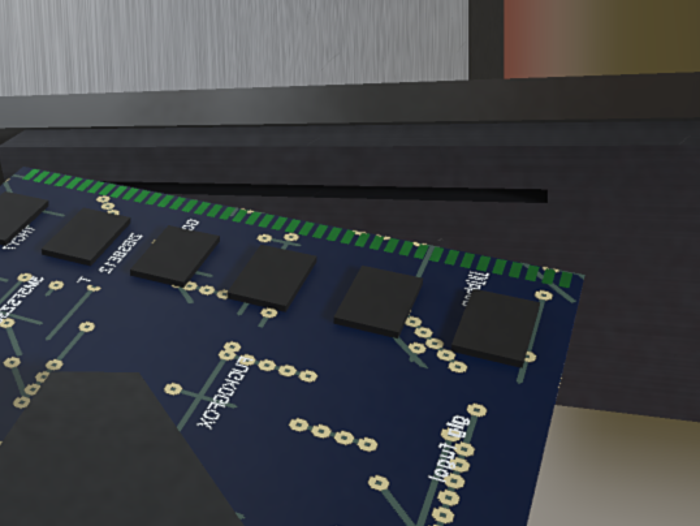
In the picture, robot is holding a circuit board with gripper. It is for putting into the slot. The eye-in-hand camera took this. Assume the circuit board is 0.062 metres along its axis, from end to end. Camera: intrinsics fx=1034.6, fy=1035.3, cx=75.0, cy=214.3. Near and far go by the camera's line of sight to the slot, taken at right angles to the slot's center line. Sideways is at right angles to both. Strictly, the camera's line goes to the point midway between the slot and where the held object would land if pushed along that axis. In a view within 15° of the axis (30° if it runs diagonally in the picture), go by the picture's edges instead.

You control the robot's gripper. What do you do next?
Tilt the circuit board's rear end 3.6° to the left and 3.3° toward the viewer, pivoting on its leading end. Turn it 10.1° anticlockwise, as seen from its rear end. Move the circuit board 3.5 mm to the left and 6.7 mm away from the viewer. Then push it straight in.
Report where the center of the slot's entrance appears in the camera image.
x=264, y=190
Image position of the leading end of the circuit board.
x=269, y=217
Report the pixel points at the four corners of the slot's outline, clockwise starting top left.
x=53, y=180, x=536, y=189, x=536, y=203, x=55, y=191
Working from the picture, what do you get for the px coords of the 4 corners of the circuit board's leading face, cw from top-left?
x=34, y=168, x=568, y=270, x=566, y=281, x=35, y=176
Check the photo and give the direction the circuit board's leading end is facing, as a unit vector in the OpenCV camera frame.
[0.48, -0.47, 0.74]
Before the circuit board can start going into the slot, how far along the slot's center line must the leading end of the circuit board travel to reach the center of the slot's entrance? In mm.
15.9 mm
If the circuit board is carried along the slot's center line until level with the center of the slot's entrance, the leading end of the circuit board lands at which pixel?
x=305, y=178
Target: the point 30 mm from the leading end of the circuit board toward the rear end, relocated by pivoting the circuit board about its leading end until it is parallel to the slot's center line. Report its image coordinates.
x=182, y=313
